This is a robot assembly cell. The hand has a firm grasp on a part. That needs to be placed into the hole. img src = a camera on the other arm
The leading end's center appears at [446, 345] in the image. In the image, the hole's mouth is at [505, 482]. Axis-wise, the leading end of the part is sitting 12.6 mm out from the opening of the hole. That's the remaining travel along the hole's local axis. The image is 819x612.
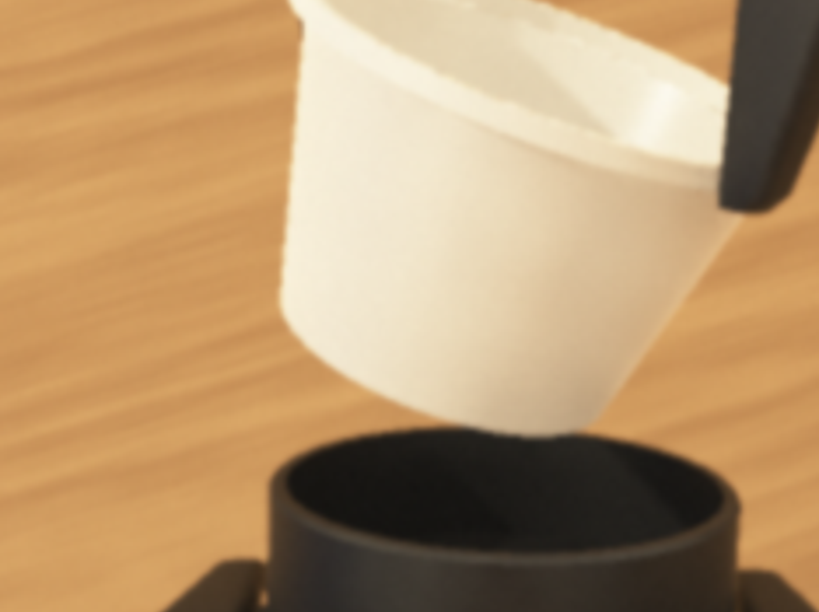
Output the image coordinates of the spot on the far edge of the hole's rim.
[504, 427]

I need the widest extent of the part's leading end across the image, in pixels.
340

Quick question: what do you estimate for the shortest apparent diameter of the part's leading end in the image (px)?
127

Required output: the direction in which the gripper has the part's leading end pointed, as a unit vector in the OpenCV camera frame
[-0.34, 0.88, 0.32]

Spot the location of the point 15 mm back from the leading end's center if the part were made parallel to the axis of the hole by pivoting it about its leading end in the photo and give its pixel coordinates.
[451, 183]

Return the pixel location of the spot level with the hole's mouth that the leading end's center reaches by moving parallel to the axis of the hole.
[441, 477]

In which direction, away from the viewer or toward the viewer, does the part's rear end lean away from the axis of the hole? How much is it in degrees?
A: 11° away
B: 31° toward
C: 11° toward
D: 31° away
C

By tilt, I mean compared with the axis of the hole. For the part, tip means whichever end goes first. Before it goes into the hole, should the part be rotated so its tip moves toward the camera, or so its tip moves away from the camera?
It should be rotated so its tip moves toward the camera.

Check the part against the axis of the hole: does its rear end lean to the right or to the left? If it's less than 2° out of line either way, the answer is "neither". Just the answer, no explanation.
right

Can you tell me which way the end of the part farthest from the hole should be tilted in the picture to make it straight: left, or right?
Left

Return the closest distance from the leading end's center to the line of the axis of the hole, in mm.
6.1
